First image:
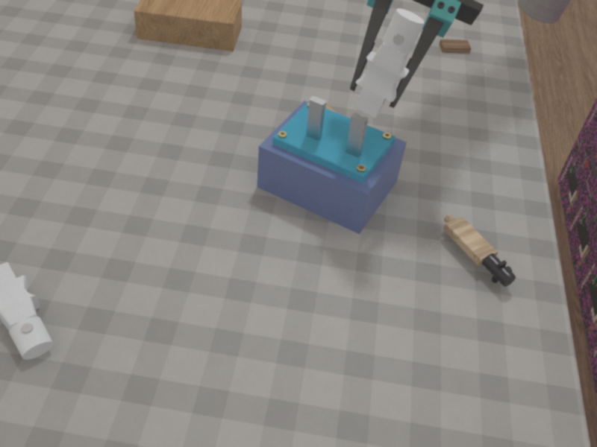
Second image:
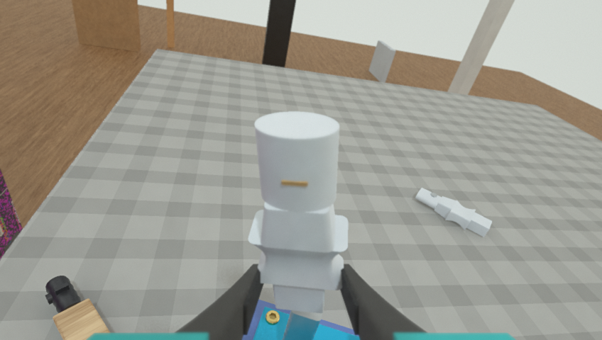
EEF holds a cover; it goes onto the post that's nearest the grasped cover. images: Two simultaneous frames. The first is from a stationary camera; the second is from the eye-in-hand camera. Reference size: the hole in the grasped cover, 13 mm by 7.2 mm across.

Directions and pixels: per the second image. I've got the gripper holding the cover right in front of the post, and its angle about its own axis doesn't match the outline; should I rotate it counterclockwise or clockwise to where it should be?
Rotate it 6° clockwise.

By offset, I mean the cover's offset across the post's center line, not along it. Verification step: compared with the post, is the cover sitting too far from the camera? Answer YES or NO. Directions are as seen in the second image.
NO

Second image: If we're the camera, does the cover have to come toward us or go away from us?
away from us

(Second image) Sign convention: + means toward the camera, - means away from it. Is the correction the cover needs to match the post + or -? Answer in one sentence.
The correction is -.

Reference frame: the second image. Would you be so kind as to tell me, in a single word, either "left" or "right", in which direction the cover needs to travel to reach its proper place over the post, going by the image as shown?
right

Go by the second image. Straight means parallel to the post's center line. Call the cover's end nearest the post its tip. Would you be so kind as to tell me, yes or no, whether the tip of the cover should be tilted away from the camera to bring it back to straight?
No

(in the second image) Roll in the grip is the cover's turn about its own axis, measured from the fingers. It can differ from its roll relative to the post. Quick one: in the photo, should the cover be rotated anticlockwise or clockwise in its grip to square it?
It should be rotated anticlockwise in its grip.

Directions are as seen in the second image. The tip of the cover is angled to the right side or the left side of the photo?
It is angled to the right side.

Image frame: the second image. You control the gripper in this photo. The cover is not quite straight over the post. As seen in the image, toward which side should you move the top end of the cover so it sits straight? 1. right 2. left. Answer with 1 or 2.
1
